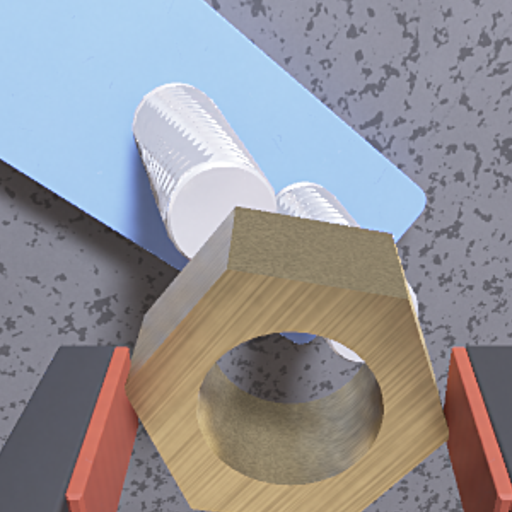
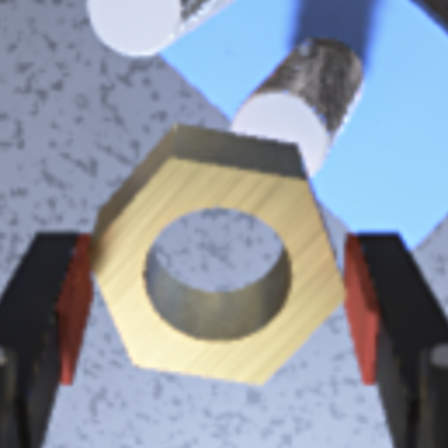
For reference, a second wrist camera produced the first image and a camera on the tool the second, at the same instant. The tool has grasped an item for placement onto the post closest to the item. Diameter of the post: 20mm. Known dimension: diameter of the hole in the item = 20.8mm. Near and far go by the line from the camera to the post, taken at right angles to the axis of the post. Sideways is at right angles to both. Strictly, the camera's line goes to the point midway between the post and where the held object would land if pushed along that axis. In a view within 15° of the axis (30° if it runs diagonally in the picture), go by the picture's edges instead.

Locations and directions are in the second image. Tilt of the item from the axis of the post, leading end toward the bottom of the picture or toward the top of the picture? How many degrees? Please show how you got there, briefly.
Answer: Leading end at (217, 230)
10 mm back along its center line: (217, 256)
If it were straight, that would be at (199, 255)
The difference has a component of 0.5 px toward the bottom of the picture
At about 6.34 px/mm, that's 0.5 / 6.34 = 0.1 mm
Its back end leans asin(0.1 / 10) = 1° that way, so its leading end points toward the top of the picture
So: 1 degree up

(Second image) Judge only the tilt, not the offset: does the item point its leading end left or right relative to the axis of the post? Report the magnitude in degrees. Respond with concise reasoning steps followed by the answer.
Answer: Leading end at (217, 230)
10 mm back along its center line: (217, 256)
If it were straight, that would be at (199, 255)
The difference has a component of 17.4 px right
At about 6.72 px/mm, that's 17.4 / 6.72 = 2.6 mm
Its back end leans asin(2.6 / 10) = 15° that way, so its leading end points left
So: 15 degrees left

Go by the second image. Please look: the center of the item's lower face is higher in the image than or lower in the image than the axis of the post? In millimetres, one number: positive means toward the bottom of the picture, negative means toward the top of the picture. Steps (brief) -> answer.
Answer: Leading end at (217, 230), post at (277, 140)
Gap along the axis ≈ 43.8 mm
Pushed straight on, it lands at (277, 147)
Its miss has a component of 7.9 px toward the bottom of the picture
Scale that way ≈ 5.02 px/mm
Offset = 7.9 / 5.02 = 1.6 mm
So: +1.6
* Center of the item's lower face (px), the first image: (290, 336)
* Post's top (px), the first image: (223, 218)
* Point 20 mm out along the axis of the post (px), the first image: (249, 268)
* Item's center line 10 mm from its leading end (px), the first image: (290, 379)
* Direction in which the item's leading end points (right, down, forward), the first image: [0.00, -0.59, 0.81]
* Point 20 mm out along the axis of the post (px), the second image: (253, 172)
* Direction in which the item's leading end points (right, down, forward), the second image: [0.00, -0.22, 0.97]
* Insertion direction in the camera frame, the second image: [0.26, -0.21, 0.94]
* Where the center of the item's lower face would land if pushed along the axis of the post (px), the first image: (223, 209)

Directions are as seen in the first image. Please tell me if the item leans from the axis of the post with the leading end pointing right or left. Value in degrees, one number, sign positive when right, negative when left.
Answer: +14

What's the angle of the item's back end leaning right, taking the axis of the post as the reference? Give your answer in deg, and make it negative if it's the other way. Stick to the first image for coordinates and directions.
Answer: -14

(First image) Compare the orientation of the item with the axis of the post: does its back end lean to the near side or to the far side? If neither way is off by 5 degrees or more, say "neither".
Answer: Near side

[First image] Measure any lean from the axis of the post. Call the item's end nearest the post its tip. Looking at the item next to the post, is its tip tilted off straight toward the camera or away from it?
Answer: Its tip is tilted off away from the camera.
